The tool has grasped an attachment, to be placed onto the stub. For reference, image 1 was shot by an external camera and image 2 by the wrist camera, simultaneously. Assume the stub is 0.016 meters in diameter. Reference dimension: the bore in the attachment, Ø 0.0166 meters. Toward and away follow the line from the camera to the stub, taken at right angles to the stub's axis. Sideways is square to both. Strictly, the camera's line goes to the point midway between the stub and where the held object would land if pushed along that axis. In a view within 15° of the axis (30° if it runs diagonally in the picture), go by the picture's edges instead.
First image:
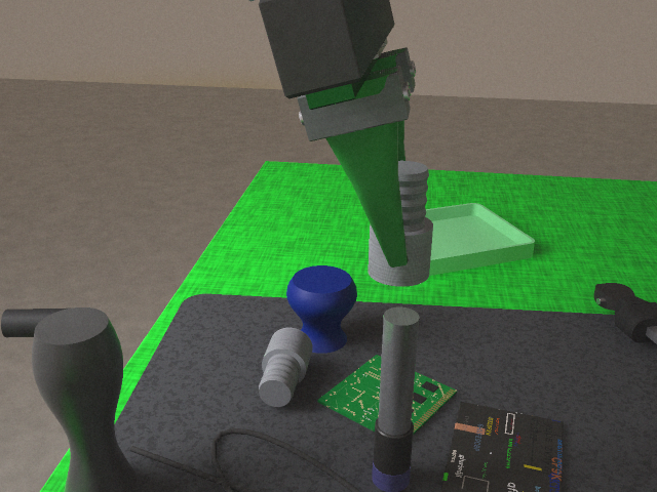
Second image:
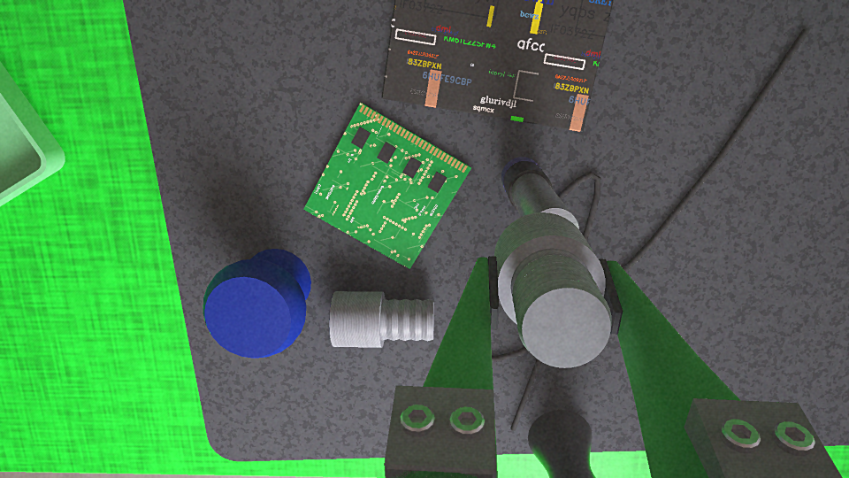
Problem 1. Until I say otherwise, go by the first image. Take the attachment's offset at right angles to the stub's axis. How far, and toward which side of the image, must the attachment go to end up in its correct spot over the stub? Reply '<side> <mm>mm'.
right 2.5mm
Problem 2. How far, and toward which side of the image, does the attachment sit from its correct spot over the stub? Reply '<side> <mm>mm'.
left 2.5mm
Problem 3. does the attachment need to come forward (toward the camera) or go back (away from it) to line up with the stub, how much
forward, 6.8 mm
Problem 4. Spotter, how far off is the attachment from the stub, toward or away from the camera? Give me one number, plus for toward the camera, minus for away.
-6.8 mm
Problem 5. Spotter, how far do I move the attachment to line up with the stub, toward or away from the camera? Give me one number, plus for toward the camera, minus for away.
+6.8 mm
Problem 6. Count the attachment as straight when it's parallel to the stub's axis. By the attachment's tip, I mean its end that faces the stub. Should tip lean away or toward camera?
away
